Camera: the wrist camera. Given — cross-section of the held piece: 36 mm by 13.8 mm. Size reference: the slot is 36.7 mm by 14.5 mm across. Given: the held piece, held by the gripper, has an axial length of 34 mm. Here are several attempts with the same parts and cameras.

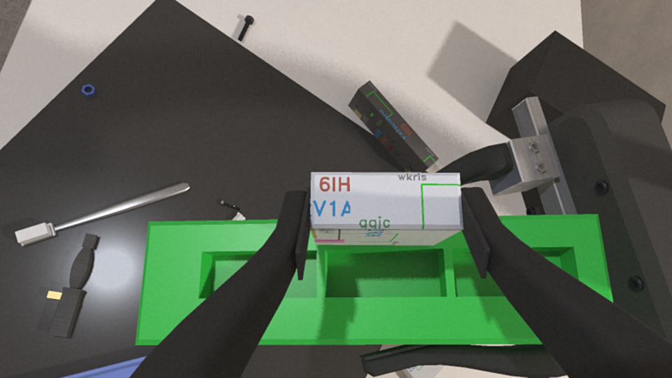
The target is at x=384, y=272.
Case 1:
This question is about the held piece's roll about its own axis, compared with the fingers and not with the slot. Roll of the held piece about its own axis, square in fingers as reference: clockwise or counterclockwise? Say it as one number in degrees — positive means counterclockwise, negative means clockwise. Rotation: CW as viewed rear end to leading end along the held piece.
-0.8
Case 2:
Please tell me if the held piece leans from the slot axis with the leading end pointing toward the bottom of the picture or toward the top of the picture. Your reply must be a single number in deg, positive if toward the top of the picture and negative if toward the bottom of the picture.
+1.2
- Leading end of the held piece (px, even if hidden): x=374, y=223

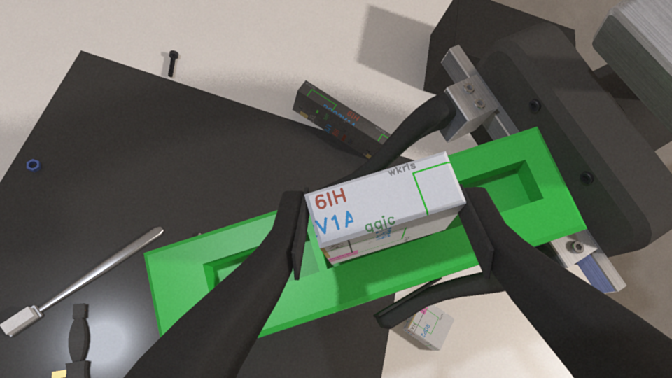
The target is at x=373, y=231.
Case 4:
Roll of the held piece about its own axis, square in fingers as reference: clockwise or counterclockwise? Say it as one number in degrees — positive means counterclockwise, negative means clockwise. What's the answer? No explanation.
+16.2
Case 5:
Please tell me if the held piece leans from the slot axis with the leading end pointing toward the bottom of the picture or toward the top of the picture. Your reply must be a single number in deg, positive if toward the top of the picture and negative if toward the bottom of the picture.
-1.1
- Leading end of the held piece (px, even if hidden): x=381, y=226

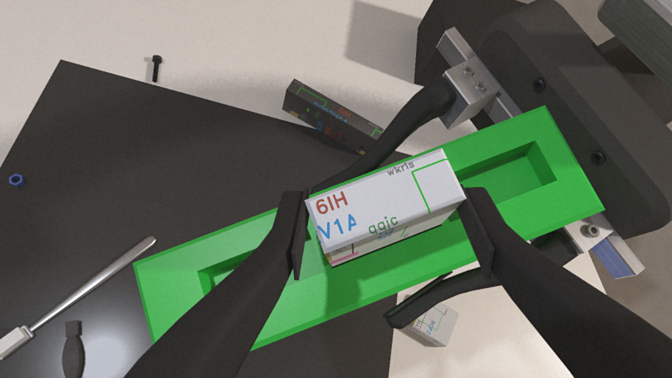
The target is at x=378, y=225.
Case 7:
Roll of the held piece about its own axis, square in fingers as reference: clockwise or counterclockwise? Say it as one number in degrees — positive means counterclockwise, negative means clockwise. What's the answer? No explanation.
+20.5
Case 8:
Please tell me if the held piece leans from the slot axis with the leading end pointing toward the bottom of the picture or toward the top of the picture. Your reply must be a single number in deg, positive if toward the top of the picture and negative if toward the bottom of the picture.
0.0
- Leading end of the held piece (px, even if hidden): x=378, y=224

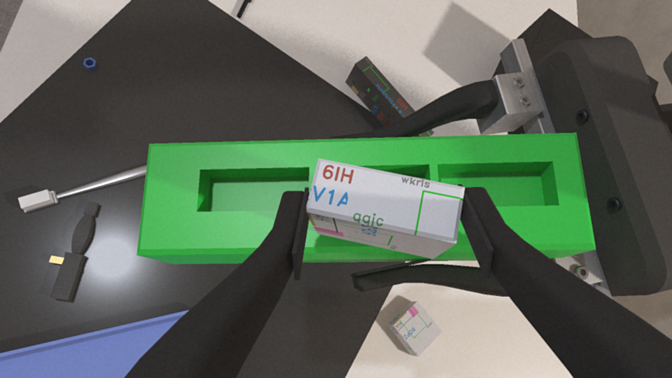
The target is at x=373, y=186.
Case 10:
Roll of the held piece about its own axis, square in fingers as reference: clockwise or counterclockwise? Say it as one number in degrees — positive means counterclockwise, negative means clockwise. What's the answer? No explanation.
-13.1
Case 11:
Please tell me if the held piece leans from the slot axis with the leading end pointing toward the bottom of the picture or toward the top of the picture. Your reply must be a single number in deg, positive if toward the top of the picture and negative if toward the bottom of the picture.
0.0
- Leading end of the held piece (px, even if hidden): x=378, y=224

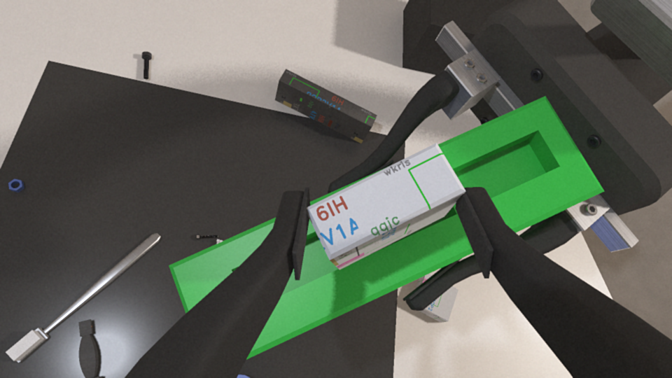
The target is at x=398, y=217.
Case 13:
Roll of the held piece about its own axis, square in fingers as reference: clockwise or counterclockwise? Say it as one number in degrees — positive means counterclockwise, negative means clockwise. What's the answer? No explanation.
+25.8
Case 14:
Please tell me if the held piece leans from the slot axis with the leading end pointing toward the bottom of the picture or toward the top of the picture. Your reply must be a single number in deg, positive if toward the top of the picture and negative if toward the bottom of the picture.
-1.5
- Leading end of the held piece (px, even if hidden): x=381, y=223

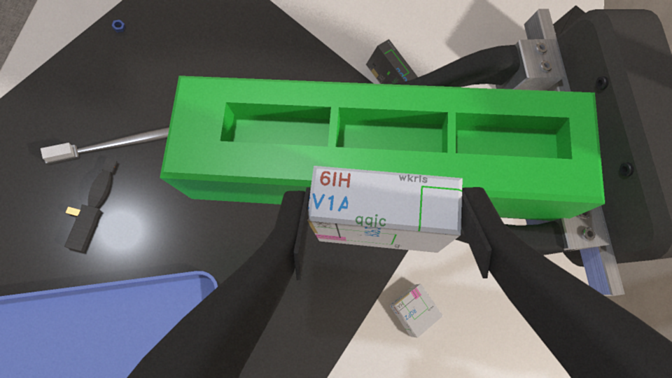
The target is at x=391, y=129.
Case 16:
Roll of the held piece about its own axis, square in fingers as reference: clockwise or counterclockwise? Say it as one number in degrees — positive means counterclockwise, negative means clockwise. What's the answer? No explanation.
-6.5
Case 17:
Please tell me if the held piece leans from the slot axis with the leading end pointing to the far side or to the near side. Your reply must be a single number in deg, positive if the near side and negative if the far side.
+0.2
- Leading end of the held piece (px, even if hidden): x=379, y=225

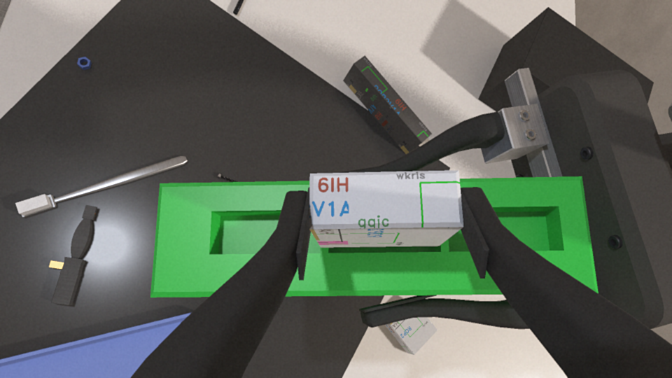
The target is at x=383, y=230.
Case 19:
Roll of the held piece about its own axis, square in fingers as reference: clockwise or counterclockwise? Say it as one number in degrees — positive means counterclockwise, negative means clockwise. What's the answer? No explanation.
0.0
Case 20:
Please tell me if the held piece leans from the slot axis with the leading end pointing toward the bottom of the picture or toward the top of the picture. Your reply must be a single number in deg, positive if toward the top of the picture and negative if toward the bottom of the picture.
-2.7
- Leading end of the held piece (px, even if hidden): x=378, y=224

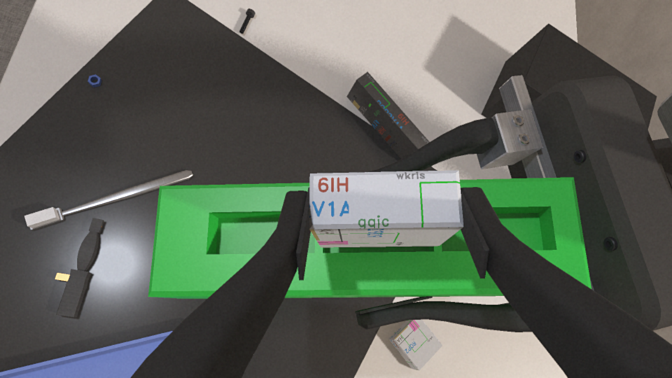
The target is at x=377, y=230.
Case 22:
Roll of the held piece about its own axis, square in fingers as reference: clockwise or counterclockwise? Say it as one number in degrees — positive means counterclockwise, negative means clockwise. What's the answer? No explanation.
0.0
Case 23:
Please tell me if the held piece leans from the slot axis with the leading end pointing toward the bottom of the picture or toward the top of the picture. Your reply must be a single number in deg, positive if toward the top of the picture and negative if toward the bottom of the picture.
0.0
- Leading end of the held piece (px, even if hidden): x=378, y=224
